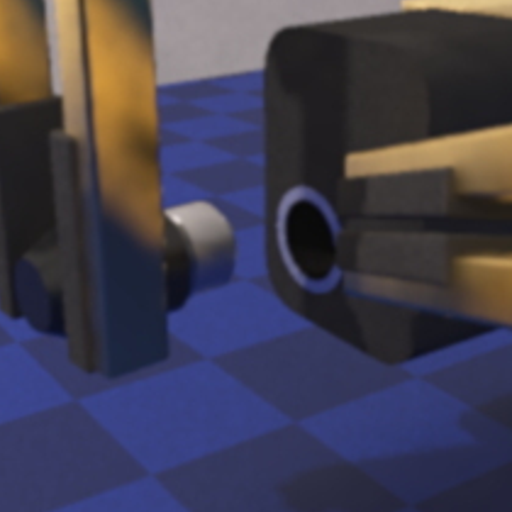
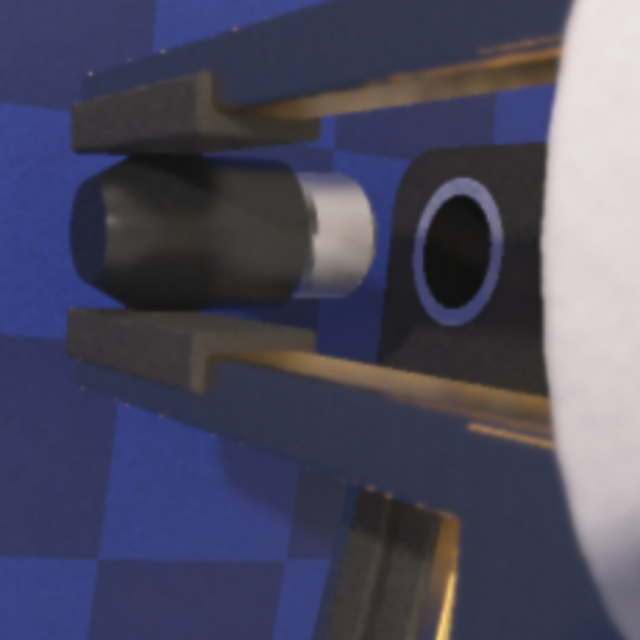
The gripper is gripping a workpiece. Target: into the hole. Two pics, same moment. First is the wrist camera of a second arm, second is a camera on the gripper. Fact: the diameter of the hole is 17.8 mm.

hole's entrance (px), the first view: [309, 240]
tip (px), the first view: [218, 242]
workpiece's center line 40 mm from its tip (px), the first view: [37, 294]
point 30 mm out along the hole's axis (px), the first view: [186, 271]
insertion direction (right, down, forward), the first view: [0.86, -0.20, 0.46]
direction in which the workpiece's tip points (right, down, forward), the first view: [0.82, -0.22, 0.53]
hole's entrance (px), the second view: [456, 251]
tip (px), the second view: [353, 236]
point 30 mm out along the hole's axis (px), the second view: [293, 231]
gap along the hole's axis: 22.5 mm
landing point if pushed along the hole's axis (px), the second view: [473, 251]
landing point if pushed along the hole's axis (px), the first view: [309, 219]
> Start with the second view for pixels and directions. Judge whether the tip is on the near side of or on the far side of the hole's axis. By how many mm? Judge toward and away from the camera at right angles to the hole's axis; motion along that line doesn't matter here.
near side, 4.5 mm
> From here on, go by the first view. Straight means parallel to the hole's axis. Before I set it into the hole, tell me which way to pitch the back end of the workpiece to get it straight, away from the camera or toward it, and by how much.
Away from the camera by 4°
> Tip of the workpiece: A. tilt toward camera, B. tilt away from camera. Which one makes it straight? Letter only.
A
